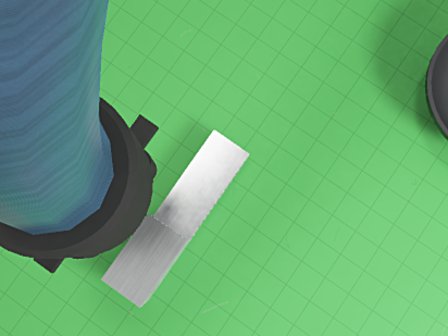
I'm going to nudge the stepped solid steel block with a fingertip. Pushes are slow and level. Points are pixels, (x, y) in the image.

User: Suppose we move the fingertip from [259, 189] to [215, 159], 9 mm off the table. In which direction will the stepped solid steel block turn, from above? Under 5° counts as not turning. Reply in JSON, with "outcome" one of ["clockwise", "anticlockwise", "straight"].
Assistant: {"outcome": "anticlockwise"}
